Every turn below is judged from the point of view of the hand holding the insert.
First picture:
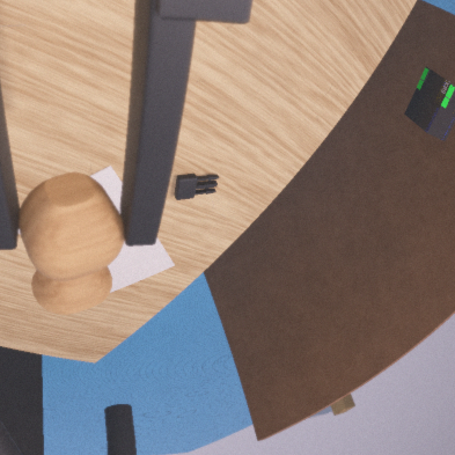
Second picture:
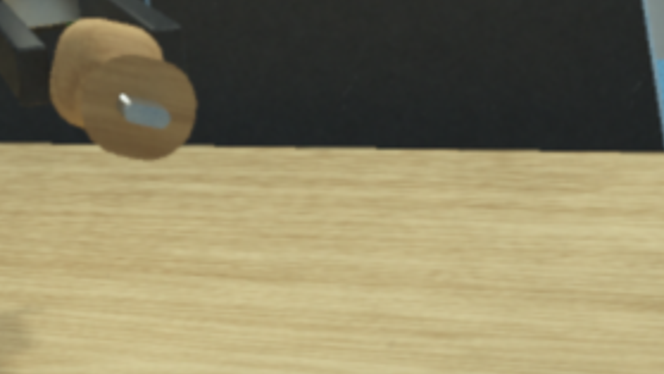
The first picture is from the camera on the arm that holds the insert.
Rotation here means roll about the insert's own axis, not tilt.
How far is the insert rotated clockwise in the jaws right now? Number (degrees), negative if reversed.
-20
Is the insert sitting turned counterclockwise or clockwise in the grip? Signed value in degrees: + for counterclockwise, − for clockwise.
20
